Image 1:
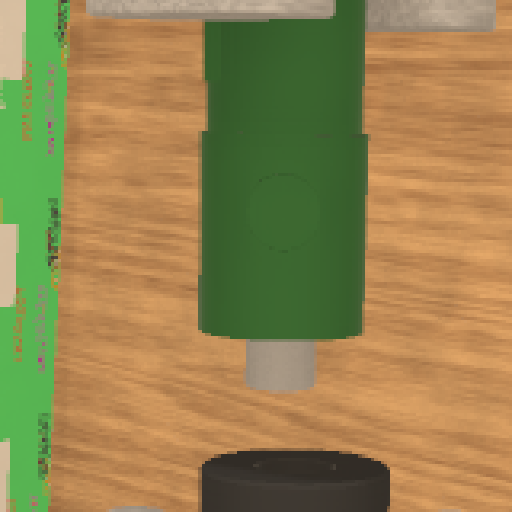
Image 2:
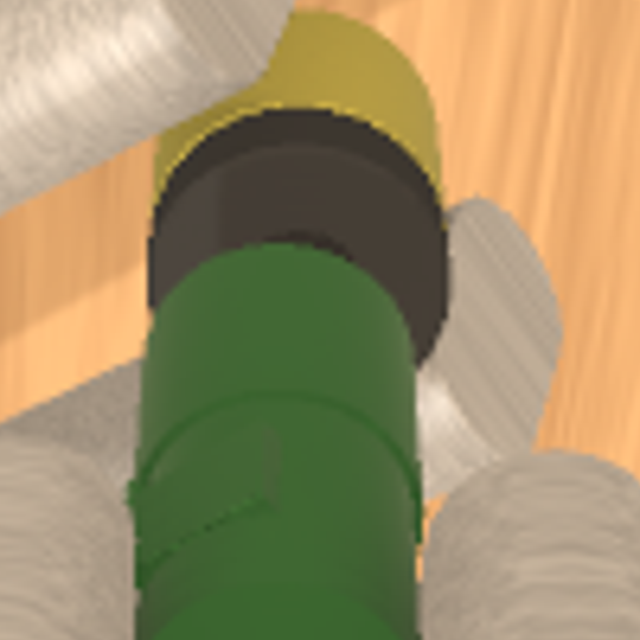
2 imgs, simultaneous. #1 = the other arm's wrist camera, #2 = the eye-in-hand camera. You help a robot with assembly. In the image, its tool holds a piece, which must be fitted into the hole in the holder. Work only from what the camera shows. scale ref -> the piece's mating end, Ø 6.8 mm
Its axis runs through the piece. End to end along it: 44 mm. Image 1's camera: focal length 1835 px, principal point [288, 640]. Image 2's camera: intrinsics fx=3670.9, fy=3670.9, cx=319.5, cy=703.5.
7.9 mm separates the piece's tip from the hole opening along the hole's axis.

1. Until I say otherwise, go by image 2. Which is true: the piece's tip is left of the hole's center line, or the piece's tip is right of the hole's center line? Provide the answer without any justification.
Left
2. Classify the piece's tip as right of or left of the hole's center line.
Left
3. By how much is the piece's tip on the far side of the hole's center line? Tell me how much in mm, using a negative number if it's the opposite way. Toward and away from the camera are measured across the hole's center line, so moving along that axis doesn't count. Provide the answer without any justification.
-1
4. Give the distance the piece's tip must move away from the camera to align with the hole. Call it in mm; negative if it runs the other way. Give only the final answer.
1
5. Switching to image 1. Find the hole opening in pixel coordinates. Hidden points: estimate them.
[295, 465]
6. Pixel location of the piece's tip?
[280, 386]
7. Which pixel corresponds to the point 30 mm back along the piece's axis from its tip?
[285, 65]
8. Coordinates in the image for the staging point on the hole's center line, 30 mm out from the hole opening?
[301, 153]
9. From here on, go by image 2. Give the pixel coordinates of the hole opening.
[298, 289]
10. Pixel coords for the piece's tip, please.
[278, 327]
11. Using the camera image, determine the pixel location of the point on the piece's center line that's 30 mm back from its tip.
[277, 574]
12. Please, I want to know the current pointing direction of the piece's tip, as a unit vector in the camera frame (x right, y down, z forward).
[-0.01, -0.52, 0.85]
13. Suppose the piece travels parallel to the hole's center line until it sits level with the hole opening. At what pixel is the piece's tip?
[278, 272]
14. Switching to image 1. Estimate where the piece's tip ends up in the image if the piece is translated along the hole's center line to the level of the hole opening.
[278, 466]
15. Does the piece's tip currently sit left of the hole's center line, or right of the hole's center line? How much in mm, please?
Left, 2 mm
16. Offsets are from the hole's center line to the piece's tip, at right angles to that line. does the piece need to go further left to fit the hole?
no
